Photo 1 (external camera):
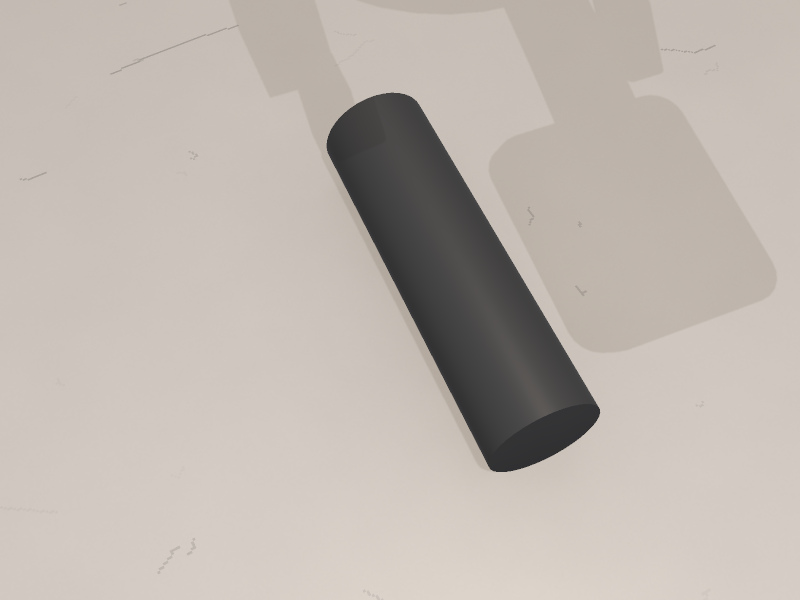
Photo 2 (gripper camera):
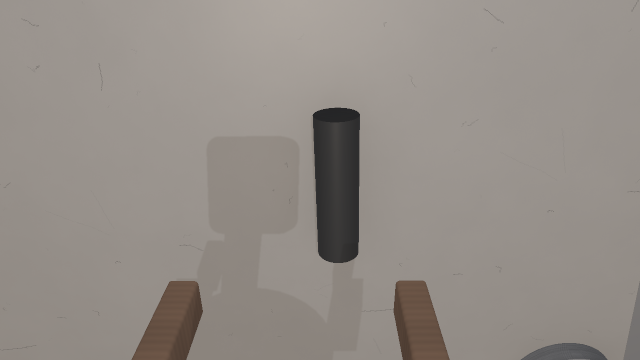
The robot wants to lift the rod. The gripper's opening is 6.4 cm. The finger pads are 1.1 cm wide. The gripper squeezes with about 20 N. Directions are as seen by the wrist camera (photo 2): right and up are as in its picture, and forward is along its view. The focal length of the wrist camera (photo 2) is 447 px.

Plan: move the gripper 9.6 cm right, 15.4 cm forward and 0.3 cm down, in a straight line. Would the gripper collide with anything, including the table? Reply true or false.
false
